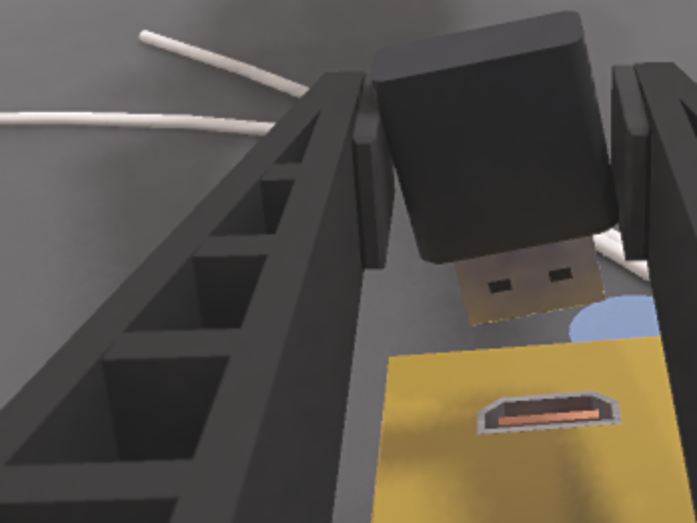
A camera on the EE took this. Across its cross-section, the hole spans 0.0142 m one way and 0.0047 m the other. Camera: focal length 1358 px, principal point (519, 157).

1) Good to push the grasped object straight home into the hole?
No. Swing the grasped object's tail end 7° right and 2° to the far side, pivoting on its tip. Shift the grasped object 4 mm to the far side. Then slide it straight in.
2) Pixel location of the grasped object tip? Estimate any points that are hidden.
(537, 302)
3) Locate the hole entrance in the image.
(548, 411)
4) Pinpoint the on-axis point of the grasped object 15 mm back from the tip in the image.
(507, 177)
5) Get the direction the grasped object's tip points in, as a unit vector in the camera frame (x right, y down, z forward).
[0.20, 0.86, 0.46]
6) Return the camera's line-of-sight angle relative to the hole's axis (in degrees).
53
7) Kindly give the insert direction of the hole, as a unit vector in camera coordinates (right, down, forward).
[0.08, 0.90, 0.44]
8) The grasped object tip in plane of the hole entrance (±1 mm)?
no
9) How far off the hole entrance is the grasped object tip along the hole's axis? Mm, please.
17 mm
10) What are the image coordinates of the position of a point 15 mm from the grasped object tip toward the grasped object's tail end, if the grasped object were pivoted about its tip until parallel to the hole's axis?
(527, 172)
